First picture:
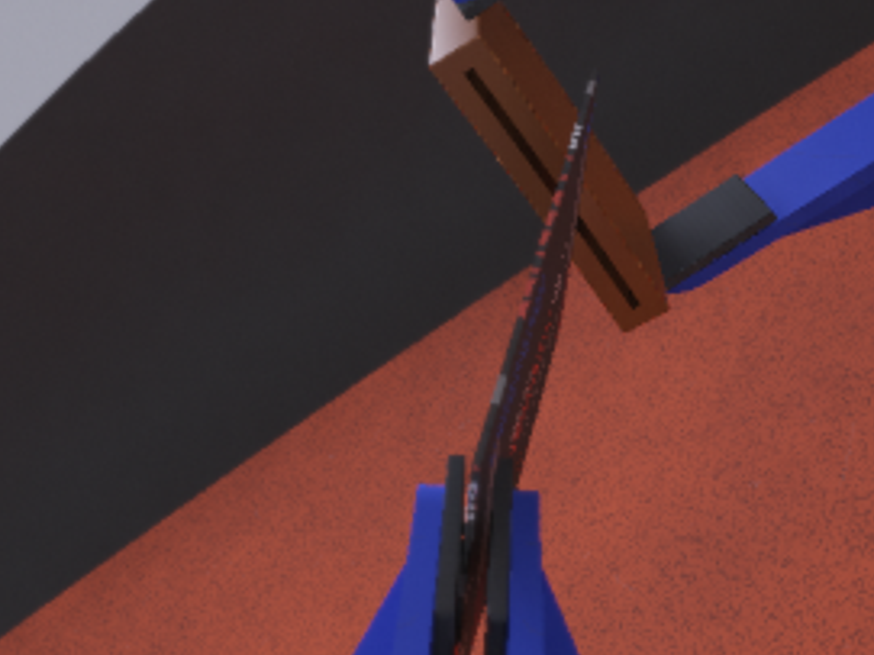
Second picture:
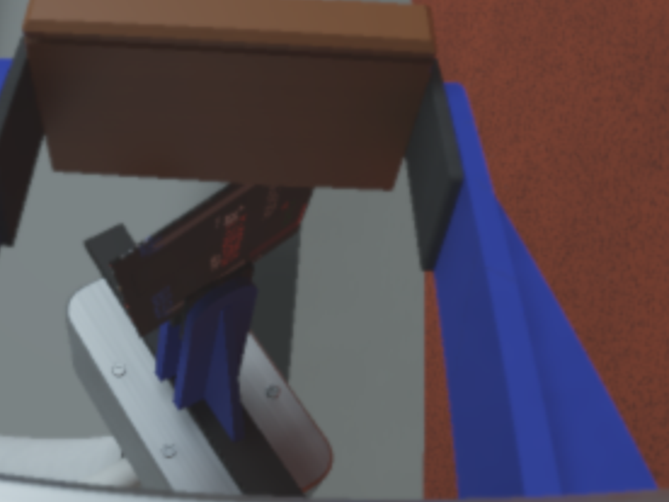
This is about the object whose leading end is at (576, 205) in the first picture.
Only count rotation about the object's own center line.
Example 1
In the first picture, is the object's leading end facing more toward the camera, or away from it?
Away
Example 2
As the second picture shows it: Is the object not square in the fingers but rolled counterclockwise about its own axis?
Yes
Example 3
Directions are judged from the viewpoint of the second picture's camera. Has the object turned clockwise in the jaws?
No
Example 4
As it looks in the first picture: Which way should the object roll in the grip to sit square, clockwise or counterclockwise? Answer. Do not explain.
Counterclockwise
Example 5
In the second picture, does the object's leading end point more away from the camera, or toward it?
Toward
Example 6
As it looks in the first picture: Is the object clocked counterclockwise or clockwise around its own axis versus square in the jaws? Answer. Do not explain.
Clockwise
